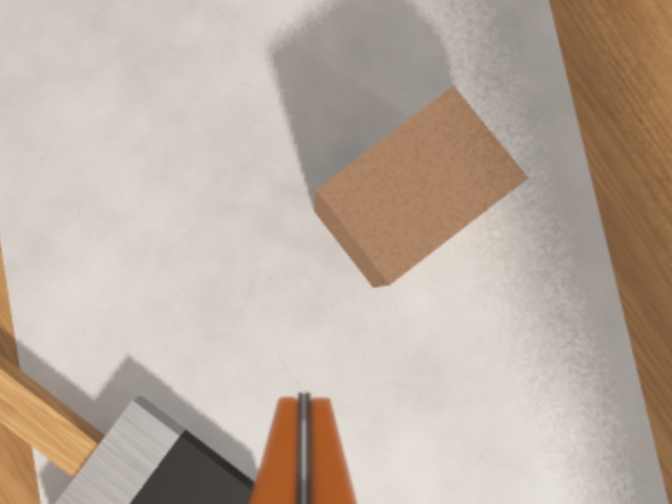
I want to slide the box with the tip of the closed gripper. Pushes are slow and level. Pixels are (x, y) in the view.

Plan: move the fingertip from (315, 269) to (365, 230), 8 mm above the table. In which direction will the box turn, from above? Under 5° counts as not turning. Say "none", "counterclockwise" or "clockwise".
none
